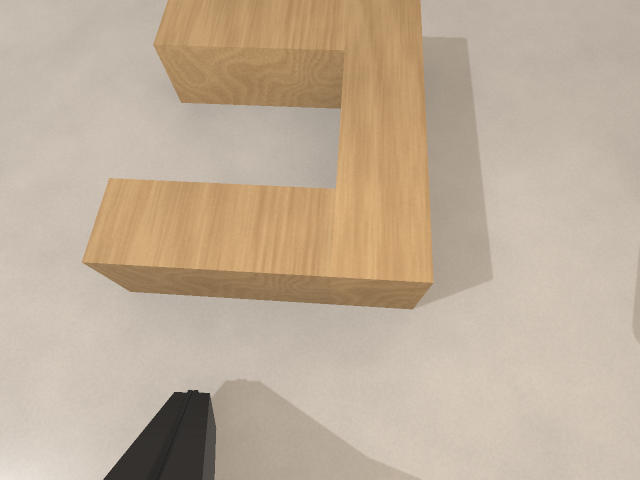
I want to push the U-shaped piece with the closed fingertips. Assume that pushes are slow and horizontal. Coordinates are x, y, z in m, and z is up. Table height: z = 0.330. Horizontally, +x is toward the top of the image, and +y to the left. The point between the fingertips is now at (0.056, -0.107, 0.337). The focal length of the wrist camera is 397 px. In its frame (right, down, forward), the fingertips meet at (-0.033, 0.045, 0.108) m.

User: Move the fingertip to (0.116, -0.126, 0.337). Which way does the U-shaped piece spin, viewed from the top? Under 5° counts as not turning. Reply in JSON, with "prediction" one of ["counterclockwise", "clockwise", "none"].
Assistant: {"prediction": "none"}
